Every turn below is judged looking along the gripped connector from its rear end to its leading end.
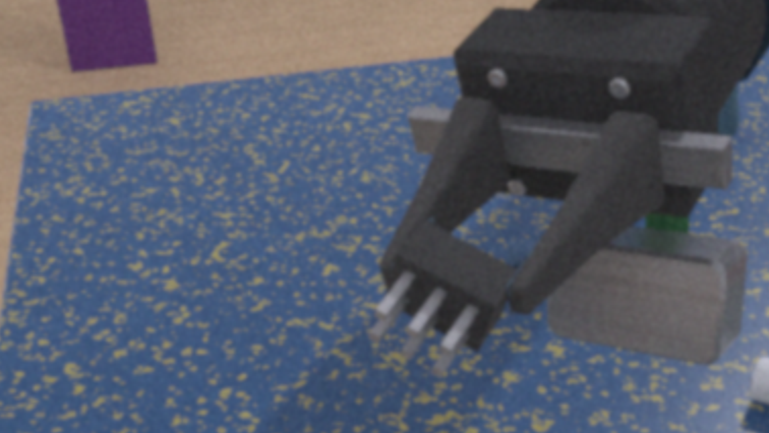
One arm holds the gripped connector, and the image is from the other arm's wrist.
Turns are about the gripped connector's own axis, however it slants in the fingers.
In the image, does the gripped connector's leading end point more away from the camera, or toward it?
Toward
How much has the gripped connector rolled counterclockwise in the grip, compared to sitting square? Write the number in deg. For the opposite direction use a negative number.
26
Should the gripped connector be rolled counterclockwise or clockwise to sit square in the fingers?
Clockwise
